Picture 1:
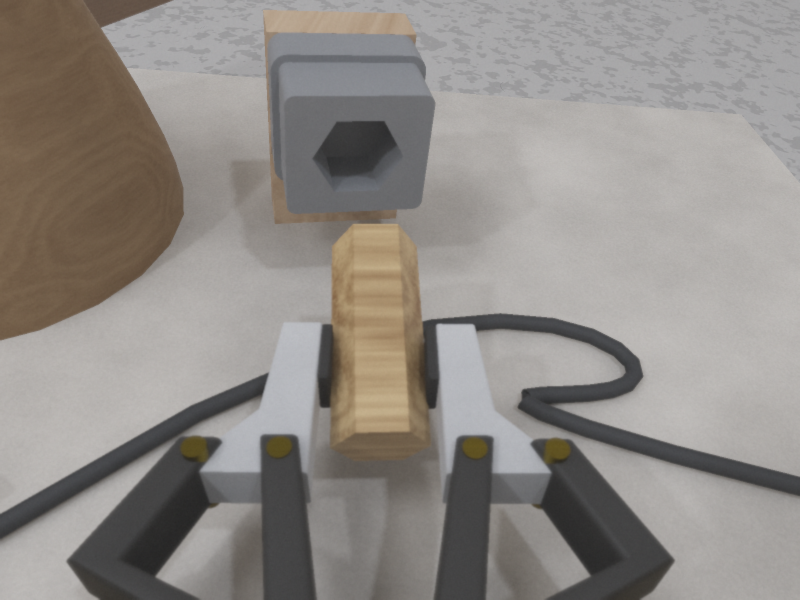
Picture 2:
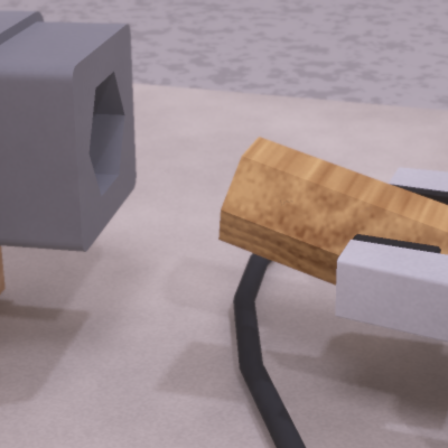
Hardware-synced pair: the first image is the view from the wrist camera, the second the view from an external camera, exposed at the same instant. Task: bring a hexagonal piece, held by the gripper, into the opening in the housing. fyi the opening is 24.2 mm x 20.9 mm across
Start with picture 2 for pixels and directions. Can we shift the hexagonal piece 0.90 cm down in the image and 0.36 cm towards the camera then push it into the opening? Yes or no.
No. That move goes the wrong way. Swing the hexagonal piece's rear end 17° up in the image, pivoting on its tip. Roll it 4° clockwise, as seen from its rear end. Move the hexagonal piece 0.90 cm up in the image and 0.36 cm towards the camera. Then guide it straight in.
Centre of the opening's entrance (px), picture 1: [358, 157]
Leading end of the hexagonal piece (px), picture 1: [374, 246]
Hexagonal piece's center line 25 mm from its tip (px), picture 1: [377, 336]
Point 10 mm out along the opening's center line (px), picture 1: [364, 178]
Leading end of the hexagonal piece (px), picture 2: [238, 188]
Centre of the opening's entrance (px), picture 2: [107, 133]
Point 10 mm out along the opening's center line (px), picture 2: [159, 135]
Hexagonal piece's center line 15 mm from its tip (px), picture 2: [313, 216]
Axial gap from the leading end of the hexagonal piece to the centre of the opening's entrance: 2.50 cm
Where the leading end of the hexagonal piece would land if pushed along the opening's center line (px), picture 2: [110, 180]
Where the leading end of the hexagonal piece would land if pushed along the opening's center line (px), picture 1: [358, 188]
